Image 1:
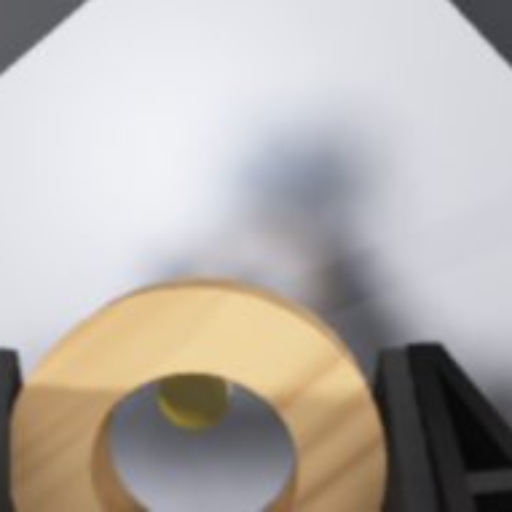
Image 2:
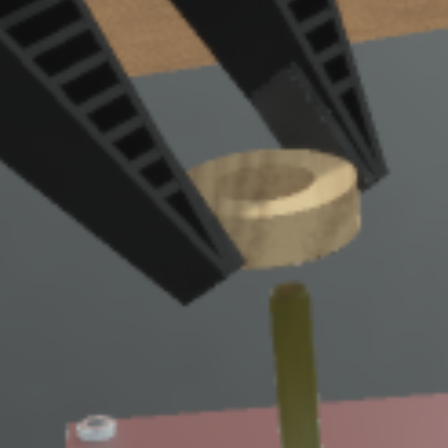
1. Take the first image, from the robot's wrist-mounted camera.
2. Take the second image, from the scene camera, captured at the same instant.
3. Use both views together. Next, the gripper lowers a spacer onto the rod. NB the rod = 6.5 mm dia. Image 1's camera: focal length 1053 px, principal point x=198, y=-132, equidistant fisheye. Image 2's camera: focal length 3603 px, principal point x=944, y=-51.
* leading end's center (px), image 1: x=202, y=441
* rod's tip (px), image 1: x=192, y=397
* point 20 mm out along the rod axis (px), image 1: x=167, y=453
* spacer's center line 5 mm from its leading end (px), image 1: x=197, y=456
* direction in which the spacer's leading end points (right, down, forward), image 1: [0.08, 0.28, 0.96]
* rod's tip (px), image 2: x=289, y=288
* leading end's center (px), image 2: x=269, y=233
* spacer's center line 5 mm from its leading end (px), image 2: x=266, y=204
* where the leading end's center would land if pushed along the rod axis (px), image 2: x=273, y=289
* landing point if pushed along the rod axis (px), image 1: x=211, y=415

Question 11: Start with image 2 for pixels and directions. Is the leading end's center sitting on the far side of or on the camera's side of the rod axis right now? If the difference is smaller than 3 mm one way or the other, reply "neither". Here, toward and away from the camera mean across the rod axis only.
neither

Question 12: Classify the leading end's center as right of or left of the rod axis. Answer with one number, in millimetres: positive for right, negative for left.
-2.4

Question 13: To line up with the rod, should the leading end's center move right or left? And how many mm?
right, 2.4 mm
